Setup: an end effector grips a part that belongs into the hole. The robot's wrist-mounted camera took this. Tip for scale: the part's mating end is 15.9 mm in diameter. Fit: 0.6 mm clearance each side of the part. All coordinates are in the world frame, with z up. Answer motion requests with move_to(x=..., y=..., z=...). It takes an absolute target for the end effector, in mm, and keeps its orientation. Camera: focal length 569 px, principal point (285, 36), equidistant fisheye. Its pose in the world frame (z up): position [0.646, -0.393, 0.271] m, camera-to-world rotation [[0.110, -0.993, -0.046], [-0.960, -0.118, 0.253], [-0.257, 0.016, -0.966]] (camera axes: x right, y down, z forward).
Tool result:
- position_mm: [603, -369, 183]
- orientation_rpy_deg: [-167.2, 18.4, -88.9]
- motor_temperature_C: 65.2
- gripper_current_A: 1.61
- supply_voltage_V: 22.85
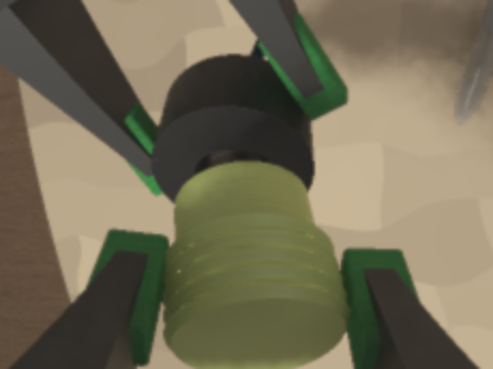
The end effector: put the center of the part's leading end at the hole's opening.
move_to(x=597, y=-361, z=164)
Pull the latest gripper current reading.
1.61 A
